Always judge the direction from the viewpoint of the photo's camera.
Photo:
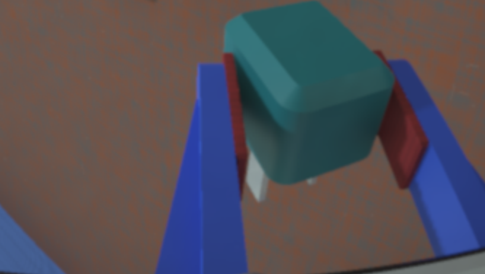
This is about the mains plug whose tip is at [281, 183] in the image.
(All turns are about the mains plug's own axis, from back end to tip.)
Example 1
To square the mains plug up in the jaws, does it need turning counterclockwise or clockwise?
clockwise
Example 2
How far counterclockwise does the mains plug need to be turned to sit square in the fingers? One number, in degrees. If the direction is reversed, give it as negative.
-17.8
